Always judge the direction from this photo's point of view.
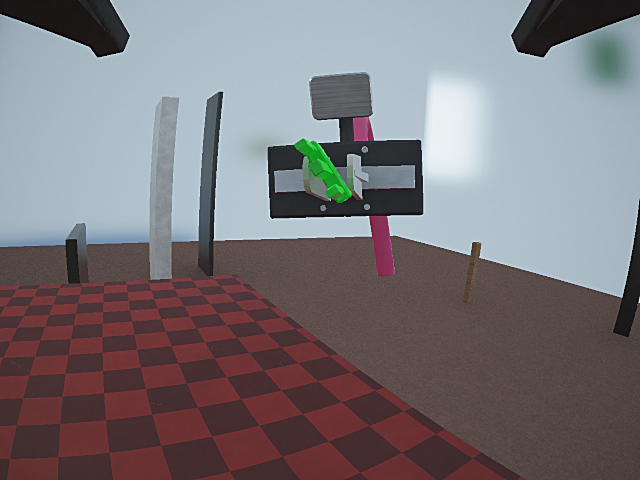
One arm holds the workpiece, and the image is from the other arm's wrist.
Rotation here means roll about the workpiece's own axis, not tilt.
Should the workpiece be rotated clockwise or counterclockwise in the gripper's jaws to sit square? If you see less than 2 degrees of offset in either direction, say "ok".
clockwise
